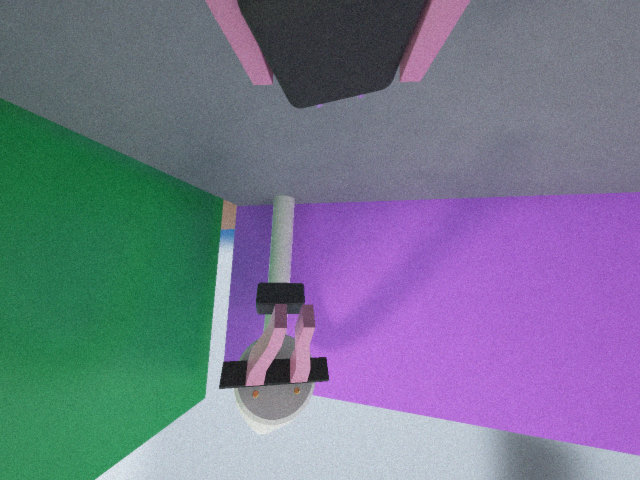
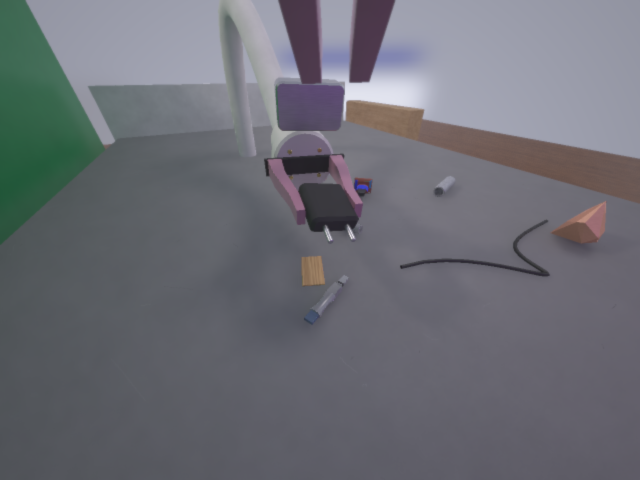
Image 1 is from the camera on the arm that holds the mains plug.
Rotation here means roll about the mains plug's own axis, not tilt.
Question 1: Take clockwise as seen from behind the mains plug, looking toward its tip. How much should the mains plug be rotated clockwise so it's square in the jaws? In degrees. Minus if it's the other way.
10
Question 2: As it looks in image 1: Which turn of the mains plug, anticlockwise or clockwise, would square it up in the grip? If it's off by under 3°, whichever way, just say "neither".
Clockwise
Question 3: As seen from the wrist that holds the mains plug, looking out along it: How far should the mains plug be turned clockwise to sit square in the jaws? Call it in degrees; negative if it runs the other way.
10
